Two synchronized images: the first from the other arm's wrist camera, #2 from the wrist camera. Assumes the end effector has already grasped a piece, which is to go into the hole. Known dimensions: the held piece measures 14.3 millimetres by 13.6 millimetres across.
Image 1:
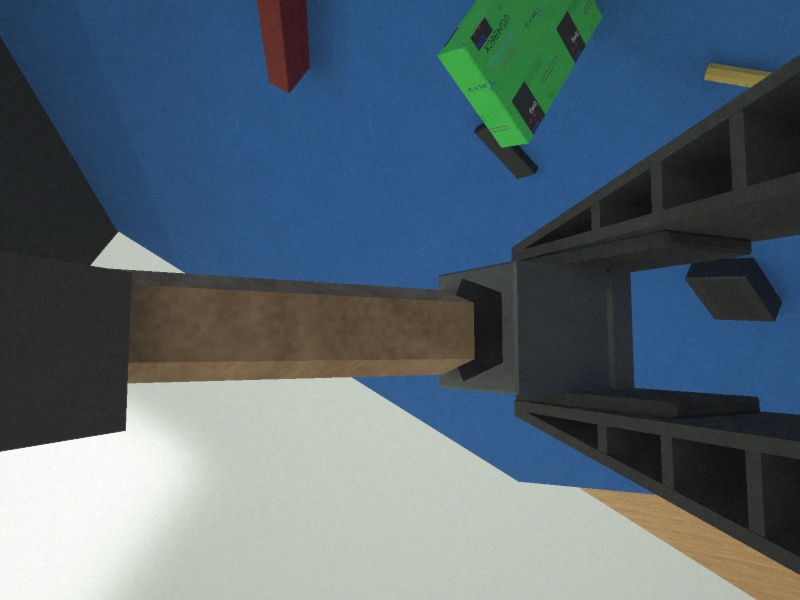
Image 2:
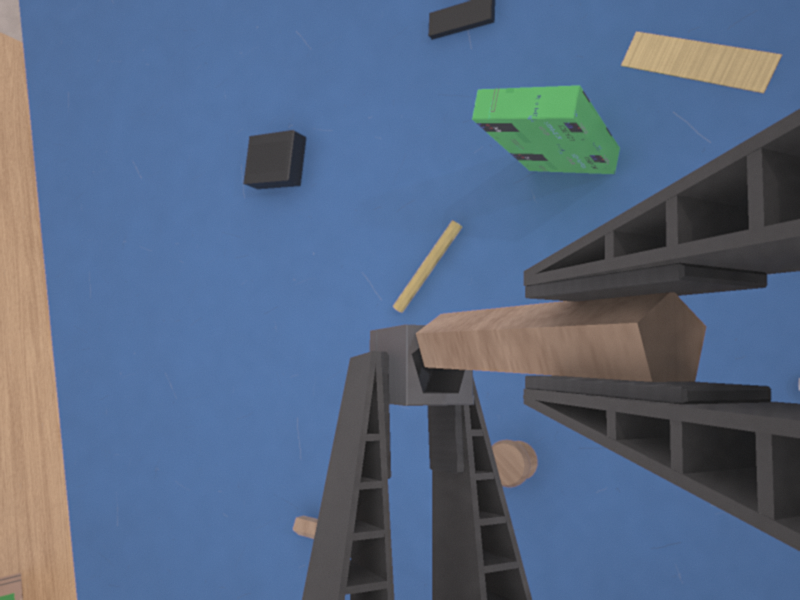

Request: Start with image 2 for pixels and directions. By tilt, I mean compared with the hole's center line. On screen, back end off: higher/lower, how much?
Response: Lower, 2°

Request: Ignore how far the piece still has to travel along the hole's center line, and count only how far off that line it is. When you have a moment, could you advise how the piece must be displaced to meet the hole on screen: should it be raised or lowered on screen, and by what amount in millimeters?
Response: Lowered, 5.6 mm

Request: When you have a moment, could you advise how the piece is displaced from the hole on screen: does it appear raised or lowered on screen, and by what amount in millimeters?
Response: Raised, 5.6 mm

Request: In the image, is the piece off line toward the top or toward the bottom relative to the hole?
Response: Toward the top
